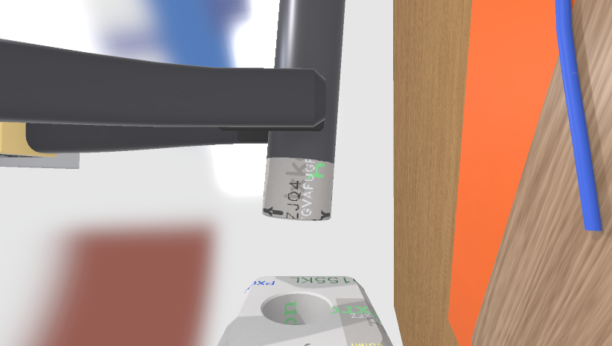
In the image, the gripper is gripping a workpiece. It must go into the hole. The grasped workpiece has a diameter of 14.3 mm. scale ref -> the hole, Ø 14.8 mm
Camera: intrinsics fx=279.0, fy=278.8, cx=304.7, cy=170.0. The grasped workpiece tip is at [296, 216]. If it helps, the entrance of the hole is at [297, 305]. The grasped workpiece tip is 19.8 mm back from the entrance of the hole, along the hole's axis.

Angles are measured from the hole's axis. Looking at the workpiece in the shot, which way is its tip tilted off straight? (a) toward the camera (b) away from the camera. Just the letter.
a
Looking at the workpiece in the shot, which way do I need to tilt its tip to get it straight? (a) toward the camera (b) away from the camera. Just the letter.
b
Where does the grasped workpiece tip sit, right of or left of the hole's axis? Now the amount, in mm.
Left, 0.2 mm
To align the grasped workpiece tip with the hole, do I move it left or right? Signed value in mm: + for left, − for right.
-0.2
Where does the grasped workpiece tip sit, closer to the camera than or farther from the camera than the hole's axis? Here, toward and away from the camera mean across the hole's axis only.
Closer
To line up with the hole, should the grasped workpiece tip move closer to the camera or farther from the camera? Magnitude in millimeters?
Farther, 3.0 mm
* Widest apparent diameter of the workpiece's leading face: 69 px
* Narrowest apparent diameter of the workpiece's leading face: 7 px
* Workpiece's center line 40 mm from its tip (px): [310, 32]
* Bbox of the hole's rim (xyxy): [262, 291, 331, 323]
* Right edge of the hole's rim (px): [330, 305]
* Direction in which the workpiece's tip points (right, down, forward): [-0.07, 1.00, -0.06]
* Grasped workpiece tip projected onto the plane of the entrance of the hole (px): [296, 312]
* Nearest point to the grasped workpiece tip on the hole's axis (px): [297, 214]
